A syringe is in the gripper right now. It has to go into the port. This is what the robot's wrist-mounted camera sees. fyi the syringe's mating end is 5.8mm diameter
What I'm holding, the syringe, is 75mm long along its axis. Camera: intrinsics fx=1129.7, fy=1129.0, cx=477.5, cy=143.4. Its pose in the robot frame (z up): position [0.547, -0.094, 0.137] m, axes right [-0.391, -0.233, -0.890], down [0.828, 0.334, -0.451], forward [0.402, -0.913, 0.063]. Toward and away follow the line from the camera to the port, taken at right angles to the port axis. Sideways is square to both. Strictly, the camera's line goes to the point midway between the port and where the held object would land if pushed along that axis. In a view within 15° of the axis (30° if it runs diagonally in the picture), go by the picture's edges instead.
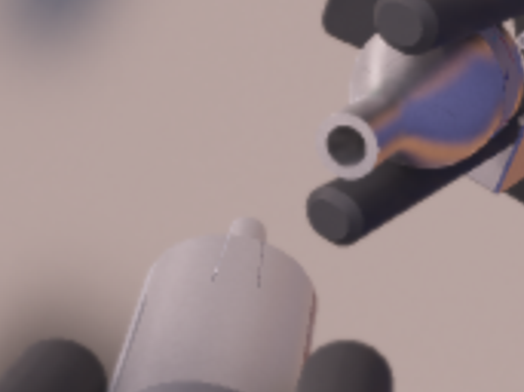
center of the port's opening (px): (346, 146)
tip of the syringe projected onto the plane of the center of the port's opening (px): (353, 156)
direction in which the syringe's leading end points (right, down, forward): [-0.02, -0.57, 0.82]
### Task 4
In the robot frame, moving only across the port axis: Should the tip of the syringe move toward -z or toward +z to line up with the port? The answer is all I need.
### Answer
+z
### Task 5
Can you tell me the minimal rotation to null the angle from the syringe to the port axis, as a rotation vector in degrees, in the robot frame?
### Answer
[25, -1, 8]
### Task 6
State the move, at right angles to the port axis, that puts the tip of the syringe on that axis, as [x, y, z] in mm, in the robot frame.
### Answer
[-0.9, -0.2, 1.8]
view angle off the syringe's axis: 40°
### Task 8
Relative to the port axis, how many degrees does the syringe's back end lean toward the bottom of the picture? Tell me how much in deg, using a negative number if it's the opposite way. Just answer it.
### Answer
25
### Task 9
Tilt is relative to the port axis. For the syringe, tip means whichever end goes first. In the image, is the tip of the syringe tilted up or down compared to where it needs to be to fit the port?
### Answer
up
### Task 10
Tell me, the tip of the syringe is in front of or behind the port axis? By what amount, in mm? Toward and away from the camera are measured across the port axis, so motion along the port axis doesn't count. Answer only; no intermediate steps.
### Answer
0 mm
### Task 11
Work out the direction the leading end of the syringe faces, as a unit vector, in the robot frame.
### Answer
[-0.13, -0.94, 0.32]
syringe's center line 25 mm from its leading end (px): (215, 366)
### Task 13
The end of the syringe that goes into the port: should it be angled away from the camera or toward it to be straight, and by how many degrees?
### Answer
Toward the camera, 5°
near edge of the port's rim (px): (362, 135)
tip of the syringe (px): (248, 230)
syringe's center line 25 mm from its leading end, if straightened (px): (138, 308)
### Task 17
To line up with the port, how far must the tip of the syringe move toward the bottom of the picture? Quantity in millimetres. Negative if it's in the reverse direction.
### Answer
-2
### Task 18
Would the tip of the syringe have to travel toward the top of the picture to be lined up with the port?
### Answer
yes
